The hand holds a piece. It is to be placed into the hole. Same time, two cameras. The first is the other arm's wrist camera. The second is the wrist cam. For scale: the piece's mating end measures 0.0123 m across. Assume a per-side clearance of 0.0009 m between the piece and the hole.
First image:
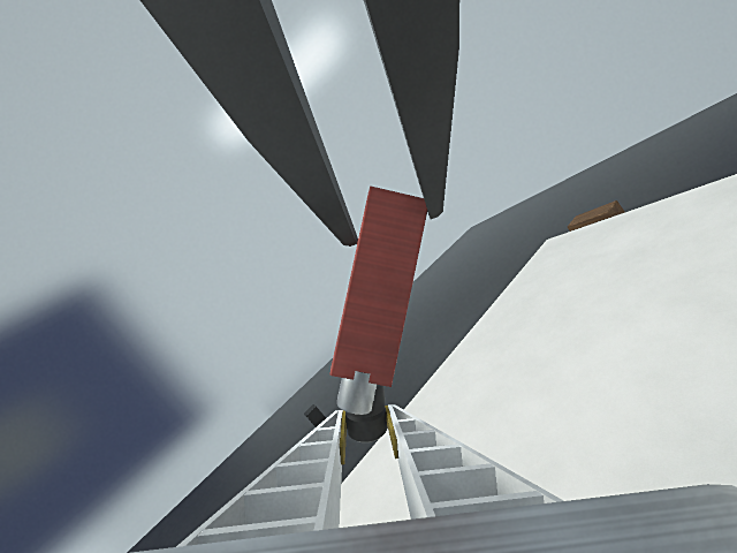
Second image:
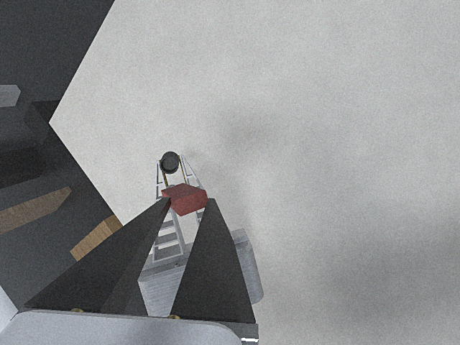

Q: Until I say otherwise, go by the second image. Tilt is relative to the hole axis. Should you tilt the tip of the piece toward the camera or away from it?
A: toward
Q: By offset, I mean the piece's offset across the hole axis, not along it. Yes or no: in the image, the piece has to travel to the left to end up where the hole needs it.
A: Yes
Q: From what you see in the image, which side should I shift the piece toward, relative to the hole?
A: The left
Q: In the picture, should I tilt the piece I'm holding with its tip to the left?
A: No
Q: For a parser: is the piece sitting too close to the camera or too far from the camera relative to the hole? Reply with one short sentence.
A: It is too far from the camera.
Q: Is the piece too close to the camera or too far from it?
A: Too far
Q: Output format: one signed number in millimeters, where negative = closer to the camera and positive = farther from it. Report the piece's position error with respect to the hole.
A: 22.7
